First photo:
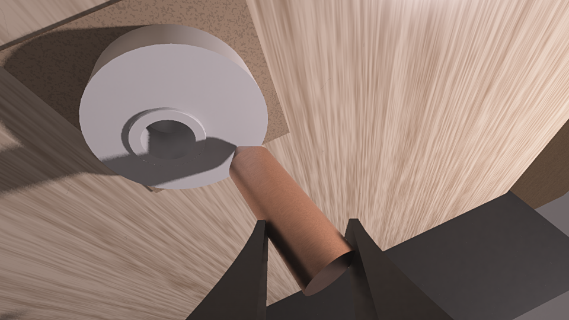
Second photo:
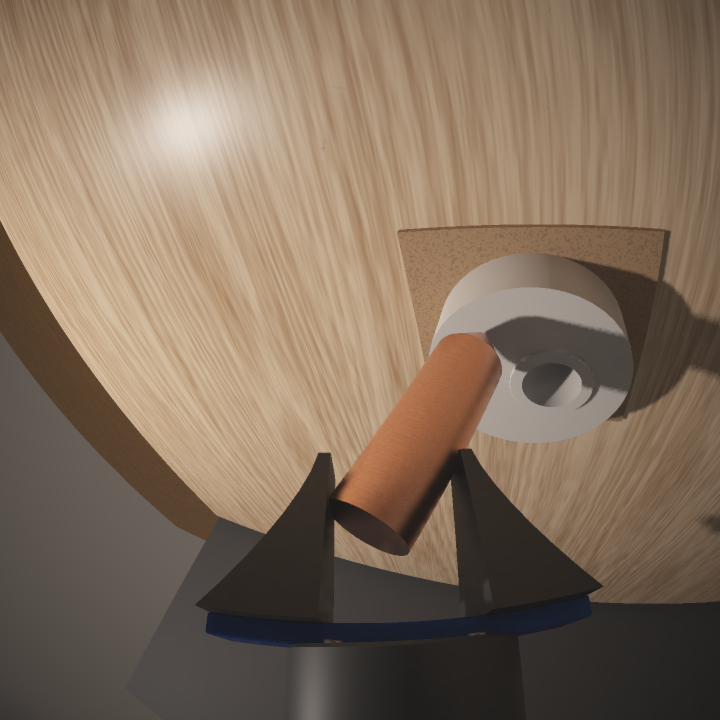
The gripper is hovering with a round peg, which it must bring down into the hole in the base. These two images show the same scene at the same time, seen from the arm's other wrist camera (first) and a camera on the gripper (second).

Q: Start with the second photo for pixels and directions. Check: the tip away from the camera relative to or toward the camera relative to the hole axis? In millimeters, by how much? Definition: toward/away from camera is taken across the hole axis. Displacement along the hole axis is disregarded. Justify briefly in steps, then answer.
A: The second photo: tip at (481, 337), hole at (551, 386)
The first photo: tip at (239, 149), hole at (169, 140)
Let g be the gap along the axis, d the offset away from the second photo's camera, and s the offset to the right in the second photo
s ≈ -33.3 mm
In the second photo it looks -20.7 mm out along the axis: 0.71 g + 0.7 d + 0.09 s = -20.7
In the first photo it looks 6.3 mm out along the axis: 0.61 g - 0.7 d + 0.37 s = 6.3
Solving: g = 0.7 mm, d = -26.0 mm
Answer: toward, 26.0 mm
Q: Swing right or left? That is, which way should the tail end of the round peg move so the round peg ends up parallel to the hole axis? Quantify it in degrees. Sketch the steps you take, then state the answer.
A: Tip at (481, 337)
50 mm back along its center line: (433, 422)
If it were straight, that would be at (463, 430)
The difference has a component of 30.1 px left
At about 2.87 px/mm, that's 30.1 / 2.87 = 10.5 mm
Its tail end leans asin(10.5 / 50) = 12° that way, so its tip points right
Answer: right, 12 degrees
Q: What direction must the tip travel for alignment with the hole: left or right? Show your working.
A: Tip at (481, 337), hole at (551, 386)
Gap along the axis ≈ 0.8 mm
Pushed straight in, it lands at (482, 336)
Its miss has a component of 73.4 px left
Scale that way ≈ 2.2 px/mm
Offset = 73.4 / 2.2 = 33.4 mm
Answer: right
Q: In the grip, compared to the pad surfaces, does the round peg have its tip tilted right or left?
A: right
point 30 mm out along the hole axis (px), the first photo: (171, 178)
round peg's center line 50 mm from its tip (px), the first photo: (277, 201)
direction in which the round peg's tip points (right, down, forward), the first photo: [-0.53, -0.58, 0.62]
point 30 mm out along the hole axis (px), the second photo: (550, 438)
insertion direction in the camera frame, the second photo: [0.34, -0.67, 0.67]
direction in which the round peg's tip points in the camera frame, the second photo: [0.53, -0.62, 0.58]
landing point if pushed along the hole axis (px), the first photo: (239, 149)
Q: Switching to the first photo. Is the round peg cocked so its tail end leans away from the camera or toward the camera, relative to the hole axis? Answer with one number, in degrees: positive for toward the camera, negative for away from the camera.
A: 2
